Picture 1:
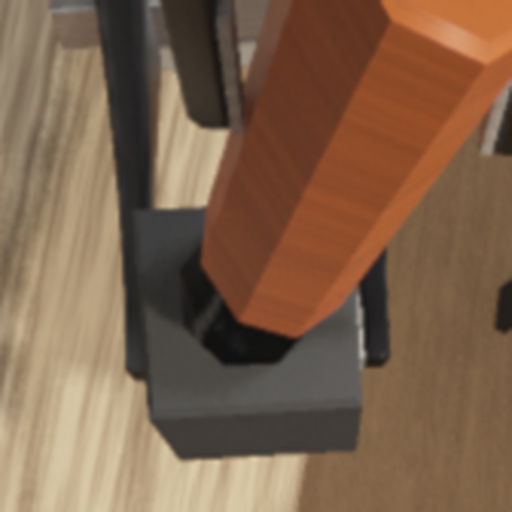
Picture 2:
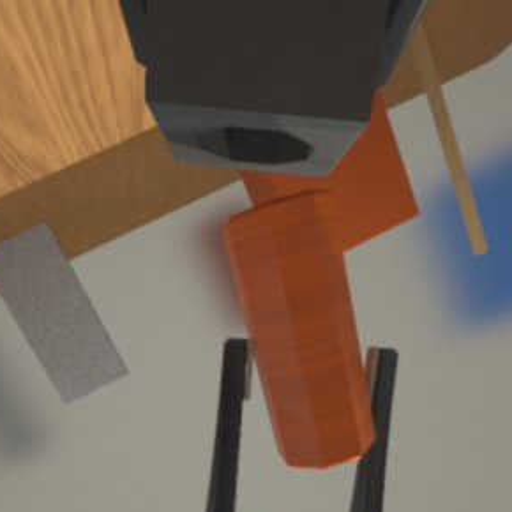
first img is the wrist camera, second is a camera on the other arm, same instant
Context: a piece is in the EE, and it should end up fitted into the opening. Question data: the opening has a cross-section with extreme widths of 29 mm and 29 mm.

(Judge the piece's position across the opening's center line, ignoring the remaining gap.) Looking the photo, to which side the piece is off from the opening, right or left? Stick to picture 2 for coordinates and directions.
Right

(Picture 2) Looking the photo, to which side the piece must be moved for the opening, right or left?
Left

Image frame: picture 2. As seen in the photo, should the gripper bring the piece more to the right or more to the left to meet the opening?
It should bring it more to the left.

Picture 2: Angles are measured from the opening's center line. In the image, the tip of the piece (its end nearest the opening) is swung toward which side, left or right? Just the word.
left
